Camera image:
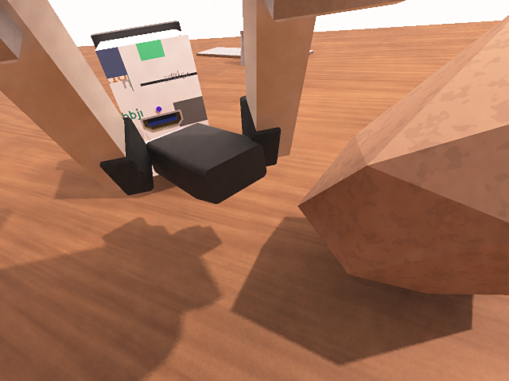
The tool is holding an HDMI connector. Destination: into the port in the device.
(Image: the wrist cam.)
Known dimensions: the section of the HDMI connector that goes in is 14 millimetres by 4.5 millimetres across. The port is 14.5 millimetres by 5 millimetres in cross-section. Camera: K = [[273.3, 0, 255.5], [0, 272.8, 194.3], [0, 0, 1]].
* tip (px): (165, 141)
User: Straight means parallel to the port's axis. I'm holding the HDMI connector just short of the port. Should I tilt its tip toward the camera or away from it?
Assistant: Toward the camera.
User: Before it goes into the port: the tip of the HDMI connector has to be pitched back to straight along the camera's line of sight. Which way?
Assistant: Toward the lens
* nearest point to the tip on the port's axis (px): (173, 148)
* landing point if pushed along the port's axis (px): (156, 115)
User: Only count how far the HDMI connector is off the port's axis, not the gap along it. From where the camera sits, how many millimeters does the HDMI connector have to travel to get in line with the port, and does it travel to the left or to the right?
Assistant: 1.7 mm, to the right
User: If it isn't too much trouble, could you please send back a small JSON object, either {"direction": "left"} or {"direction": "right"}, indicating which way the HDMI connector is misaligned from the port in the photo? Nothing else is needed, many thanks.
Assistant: {"direction": "left"}
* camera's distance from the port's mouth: 11.9 cm
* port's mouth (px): (163, 121)
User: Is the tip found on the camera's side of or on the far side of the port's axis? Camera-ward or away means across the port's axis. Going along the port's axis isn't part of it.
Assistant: camera's side
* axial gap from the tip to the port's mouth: 26.9 mm
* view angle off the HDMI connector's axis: 26 degrees
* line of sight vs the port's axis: 19 degrees
